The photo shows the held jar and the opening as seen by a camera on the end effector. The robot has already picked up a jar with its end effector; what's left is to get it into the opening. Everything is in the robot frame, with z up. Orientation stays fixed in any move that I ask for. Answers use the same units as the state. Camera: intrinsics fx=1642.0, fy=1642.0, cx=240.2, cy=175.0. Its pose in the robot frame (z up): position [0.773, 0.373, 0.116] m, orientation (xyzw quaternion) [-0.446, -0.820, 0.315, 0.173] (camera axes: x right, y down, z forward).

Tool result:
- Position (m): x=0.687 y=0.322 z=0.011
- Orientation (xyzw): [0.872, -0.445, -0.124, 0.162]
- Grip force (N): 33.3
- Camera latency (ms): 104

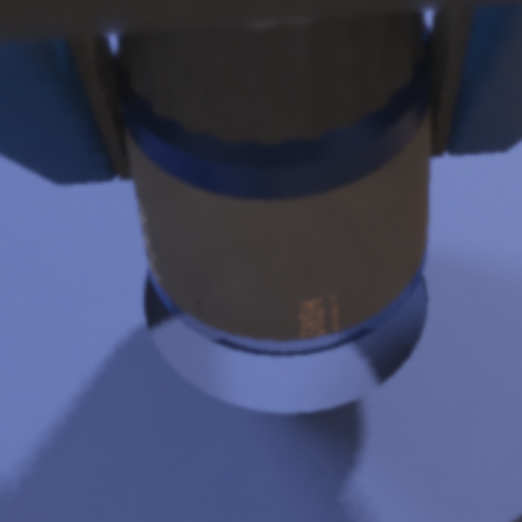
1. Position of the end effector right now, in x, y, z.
x=0.687 y=0.322 z=0.011
